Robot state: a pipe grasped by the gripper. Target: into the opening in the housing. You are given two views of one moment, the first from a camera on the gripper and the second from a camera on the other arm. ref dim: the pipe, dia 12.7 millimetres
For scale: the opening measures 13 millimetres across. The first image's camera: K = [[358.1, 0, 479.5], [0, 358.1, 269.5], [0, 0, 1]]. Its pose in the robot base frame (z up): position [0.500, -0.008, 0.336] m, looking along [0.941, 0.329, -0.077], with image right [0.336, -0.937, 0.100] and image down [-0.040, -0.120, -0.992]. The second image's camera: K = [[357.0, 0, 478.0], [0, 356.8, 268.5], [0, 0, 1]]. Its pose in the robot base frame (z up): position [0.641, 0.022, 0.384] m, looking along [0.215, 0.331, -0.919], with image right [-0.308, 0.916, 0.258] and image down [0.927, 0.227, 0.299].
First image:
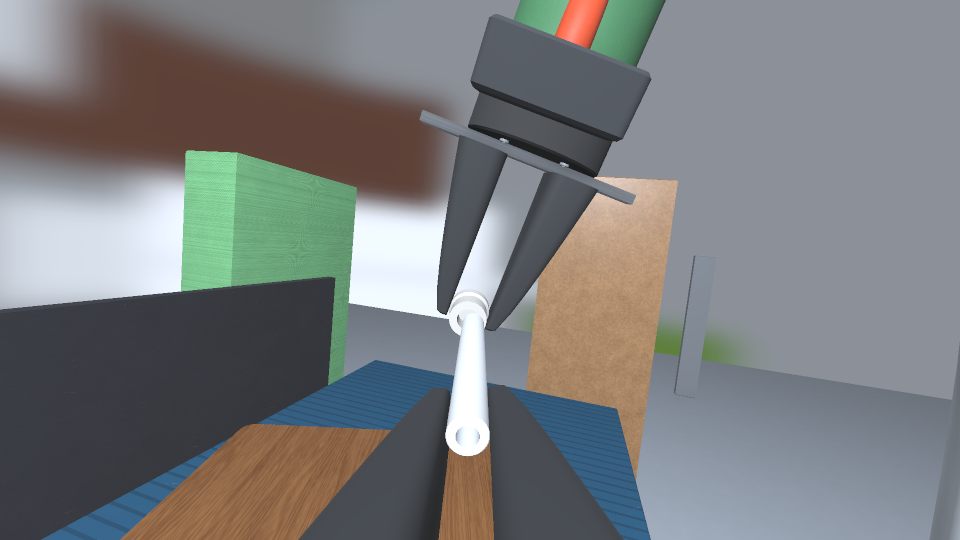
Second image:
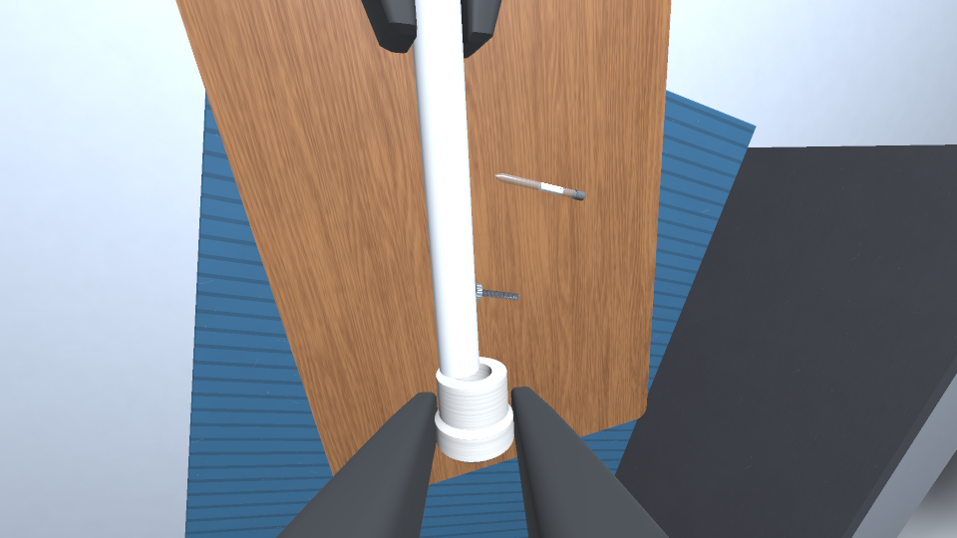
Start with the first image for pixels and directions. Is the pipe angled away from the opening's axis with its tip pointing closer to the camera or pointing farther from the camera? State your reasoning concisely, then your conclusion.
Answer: If it were straight, the pipe would be seen about 21° from end-on
It's seen about 17° from end-on
Its tail end leans 21 - 17 = 4° closer to the camera, so its tip points farther from the camera
Answer: Farther
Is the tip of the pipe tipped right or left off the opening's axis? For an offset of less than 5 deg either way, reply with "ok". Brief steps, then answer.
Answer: Tip at (473, 323)
50 mm back along its center line: (471, 356)
If it were straight, that would be at (468, 364)
The difference has a component of 1.5 px right
At about 2.21 px/mm, that's 1.5 / 2.21 = 0.7 mm
Its tail end leans asin(0.7 / 50) = 1° that way, so its tip points left
Answer: ok
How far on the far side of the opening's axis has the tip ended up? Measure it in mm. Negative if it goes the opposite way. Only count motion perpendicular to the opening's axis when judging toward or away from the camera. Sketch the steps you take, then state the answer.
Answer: The first image: tip at (473, 323), opening at (467, 319)
The second image: tip at (459, 367), opening at (471, 371)
Let g be the gap along the axis, d the offset away from the first image's camera, and s the offset to the right in the first image
s ≈ 3.4 mm
In the first image it looks 2.1 mm out along the axis: 0.36 g + 0.93 d - 0.02 s = 2.1
In the second image it looks 1.6 mm out along the axis: 0.9 g + 0.43 d - 0.08 s = 1.6
Solving: g = 1.2 mm, d = 1.9 mm
Answer: +1.9
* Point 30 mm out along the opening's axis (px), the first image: (464, 340)
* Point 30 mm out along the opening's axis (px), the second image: (465, 278)
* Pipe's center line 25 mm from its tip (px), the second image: (454, 292)
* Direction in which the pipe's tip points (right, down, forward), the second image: [0.05, 0.97, 0.26]
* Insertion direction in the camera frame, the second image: [0.05, 0.98, 0.18]
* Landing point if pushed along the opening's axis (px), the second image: (459, 370)
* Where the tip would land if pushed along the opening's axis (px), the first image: (473, 323)
